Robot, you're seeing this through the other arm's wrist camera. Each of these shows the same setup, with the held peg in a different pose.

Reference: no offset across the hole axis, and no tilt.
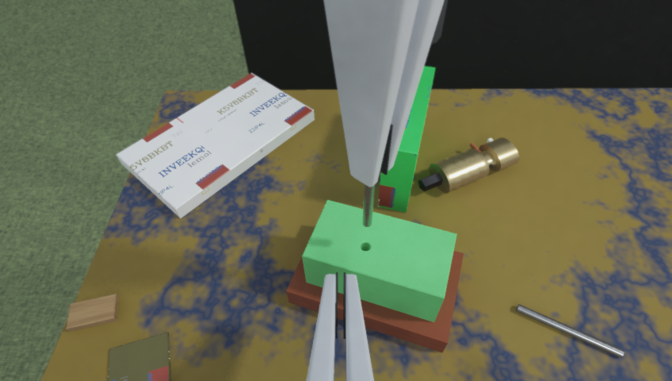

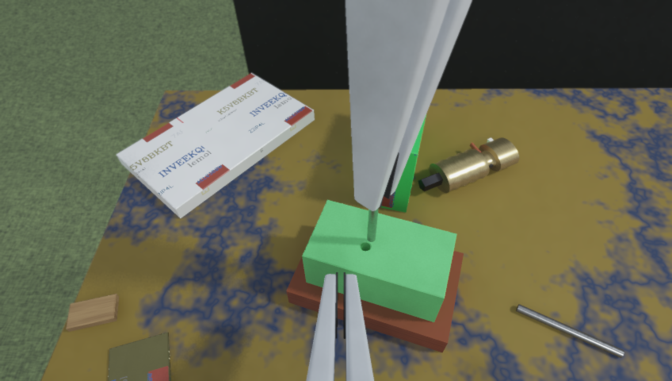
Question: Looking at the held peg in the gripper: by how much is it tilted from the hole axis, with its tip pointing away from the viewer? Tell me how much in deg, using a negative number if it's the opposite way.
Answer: 1.7

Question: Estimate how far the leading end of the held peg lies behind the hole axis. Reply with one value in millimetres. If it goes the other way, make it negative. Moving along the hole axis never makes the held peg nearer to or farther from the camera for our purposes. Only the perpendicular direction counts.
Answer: 2.6
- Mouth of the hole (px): x=365, y=246
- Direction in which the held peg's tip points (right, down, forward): [0.02, 0.60, 0.80]

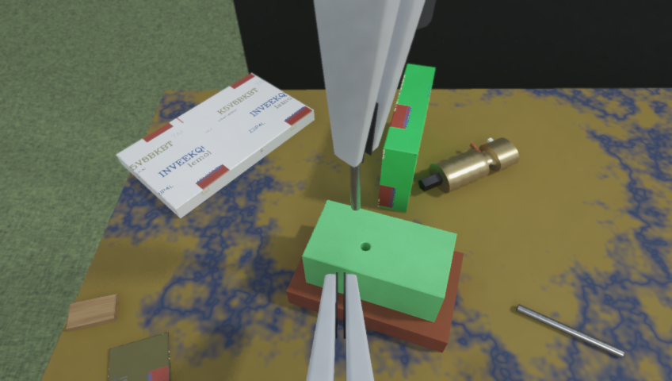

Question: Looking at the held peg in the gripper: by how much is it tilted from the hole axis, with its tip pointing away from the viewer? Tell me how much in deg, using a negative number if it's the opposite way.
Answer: -0.2

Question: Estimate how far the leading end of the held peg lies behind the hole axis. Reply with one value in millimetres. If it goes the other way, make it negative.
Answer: 3.9
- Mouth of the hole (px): x=365, y=246
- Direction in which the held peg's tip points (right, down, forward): [0.04, 0.63, 0.77]

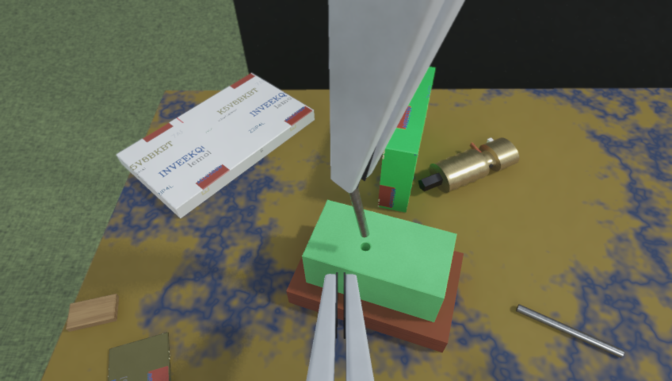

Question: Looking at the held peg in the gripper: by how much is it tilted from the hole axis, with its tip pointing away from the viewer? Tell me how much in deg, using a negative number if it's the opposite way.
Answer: -7.5

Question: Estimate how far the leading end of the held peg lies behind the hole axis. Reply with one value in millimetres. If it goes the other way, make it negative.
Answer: -3.1
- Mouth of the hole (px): x=365, y=246
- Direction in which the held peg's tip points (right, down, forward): [0.22, 0.72, 0.66]

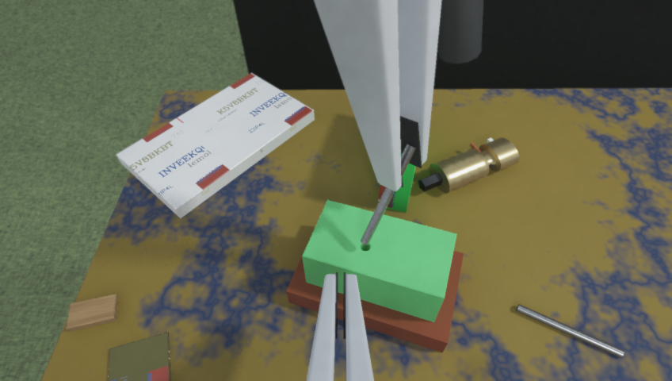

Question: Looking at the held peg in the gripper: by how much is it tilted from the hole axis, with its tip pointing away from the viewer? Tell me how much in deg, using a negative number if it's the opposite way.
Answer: -28.9

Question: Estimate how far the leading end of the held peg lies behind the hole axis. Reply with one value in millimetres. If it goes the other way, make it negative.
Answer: -2.3
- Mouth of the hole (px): x=365, y=246
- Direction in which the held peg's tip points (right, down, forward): [-0.37, 0.85, 0.38]

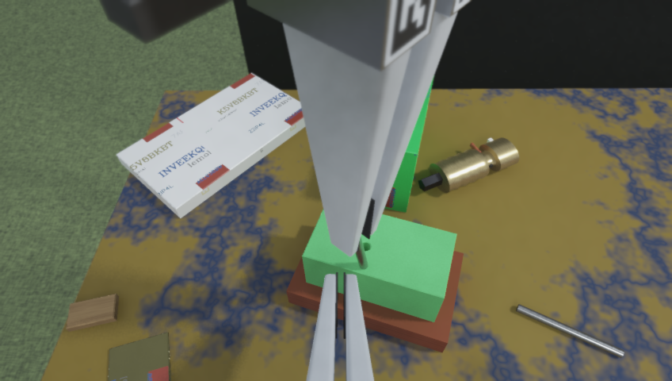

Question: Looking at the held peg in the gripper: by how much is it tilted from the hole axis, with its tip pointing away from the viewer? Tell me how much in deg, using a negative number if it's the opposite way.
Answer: 9.2

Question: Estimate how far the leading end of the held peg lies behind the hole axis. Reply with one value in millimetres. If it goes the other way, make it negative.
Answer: -11.6
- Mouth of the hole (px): x=365, y=246
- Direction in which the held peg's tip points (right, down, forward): [0.16, 0.50, 0.85]

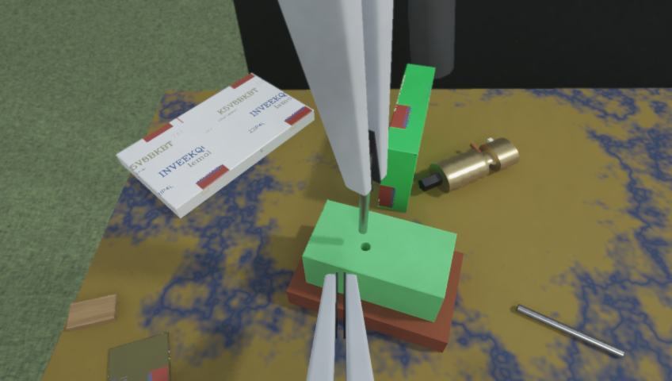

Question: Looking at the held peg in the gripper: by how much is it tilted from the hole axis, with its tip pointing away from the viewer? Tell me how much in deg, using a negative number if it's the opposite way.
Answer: 0.0

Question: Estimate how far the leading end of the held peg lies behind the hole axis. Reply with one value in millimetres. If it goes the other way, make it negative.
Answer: 1.4
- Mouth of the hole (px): x=365, y=246
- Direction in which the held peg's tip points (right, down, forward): [0.02, 0.63, 0.78]

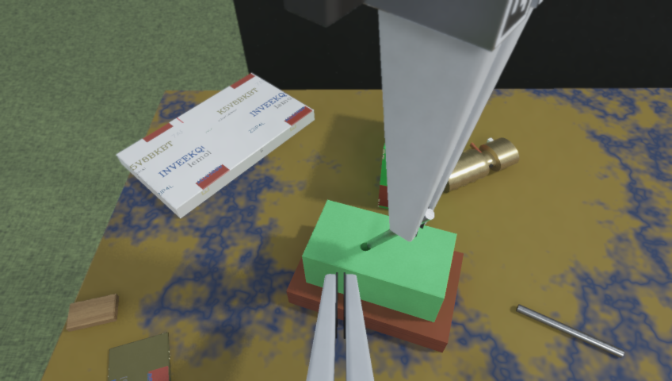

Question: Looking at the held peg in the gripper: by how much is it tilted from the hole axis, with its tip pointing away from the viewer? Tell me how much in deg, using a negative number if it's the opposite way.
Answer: 15.4

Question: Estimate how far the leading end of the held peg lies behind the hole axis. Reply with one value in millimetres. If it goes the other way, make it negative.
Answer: 0.8
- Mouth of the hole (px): x=365, y=246
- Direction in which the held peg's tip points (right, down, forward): [-0.36, 0.33, 0.87]
